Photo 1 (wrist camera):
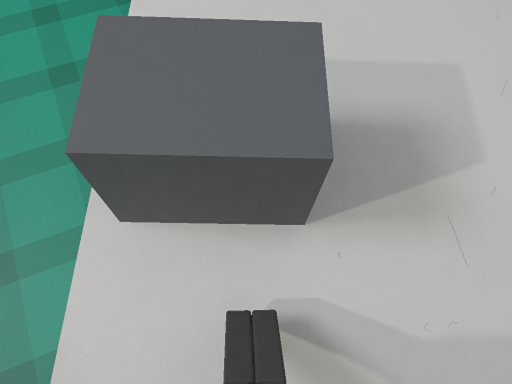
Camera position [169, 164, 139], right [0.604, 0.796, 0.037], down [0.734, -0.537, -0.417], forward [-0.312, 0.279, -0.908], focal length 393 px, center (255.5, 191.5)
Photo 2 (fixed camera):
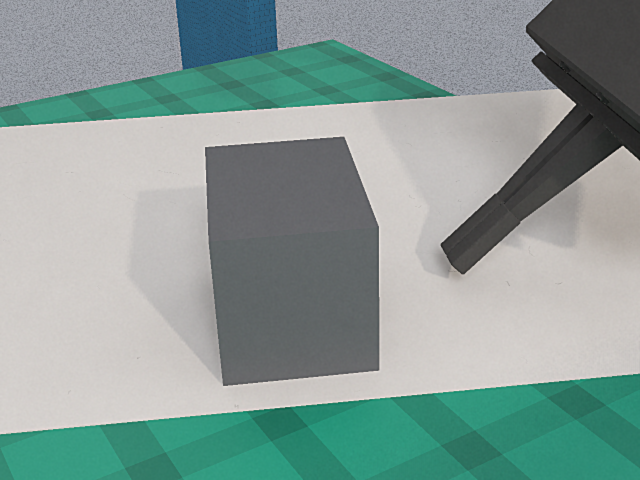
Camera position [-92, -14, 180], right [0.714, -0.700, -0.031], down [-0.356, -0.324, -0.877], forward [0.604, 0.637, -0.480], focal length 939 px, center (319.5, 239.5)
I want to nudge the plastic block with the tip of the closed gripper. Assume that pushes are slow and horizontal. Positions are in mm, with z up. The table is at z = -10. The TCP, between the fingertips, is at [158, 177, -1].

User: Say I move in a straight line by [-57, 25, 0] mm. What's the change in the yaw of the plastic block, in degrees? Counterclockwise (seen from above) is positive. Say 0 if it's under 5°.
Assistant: 0

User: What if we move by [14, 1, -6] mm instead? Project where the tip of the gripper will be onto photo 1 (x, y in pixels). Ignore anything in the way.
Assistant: [277, 353]
